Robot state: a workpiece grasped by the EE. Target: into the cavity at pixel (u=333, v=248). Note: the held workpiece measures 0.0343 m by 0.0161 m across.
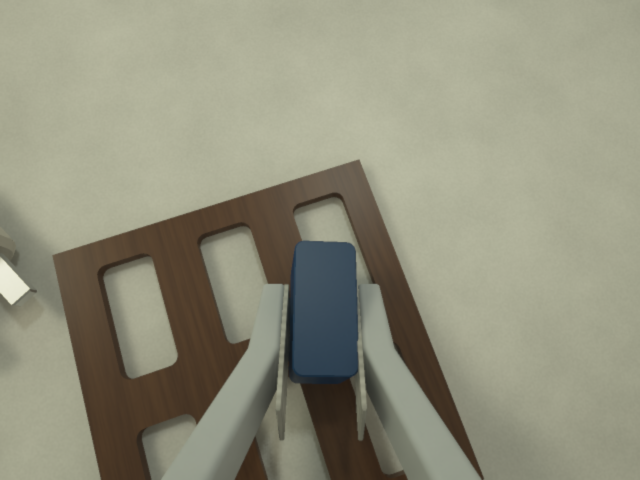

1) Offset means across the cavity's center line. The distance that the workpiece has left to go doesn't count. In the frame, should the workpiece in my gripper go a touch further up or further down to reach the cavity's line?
up
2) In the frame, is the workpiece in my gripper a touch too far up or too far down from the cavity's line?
down
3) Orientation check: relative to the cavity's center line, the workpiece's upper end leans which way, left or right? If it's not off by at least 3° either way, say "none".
Right
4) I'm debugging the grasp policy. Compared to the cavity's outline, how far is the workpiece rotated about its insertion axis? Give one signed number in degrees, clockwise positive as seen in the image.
19°
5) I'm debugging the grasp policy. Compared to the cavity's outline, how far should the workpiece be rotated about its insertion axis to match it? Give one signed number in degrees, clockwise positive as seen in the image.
-19°
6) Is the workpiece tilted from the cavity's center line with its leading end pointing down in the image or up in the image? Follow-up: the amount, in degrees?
6° down
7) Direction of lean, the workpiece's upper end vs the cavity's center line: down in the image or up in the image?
Up
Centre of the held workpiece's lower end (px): (317, 322)
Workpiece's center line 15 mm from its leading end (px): (322, 311)
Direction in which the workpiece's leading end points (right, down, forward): [-0.10, 0.35, 0.93]
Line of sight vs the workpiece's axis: 12°
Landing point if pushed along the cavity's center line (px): (317, 323)
